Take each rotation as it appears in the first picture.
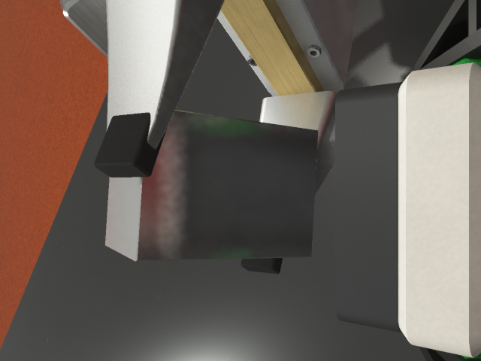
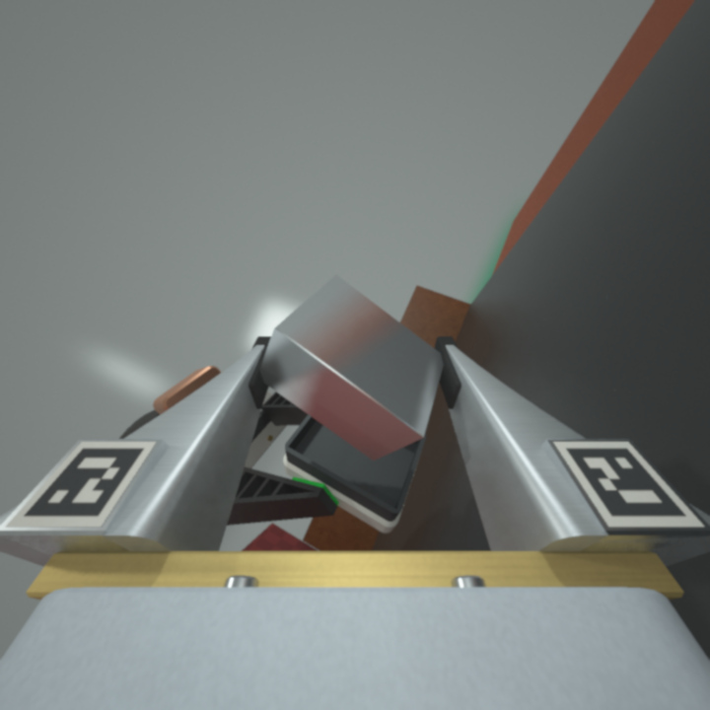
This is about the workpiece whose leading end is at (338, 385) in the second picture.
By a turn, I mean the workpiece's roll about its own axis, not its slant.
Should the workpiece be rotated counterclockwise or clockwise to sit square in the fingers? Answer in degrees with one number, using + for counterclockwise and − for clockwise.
-27
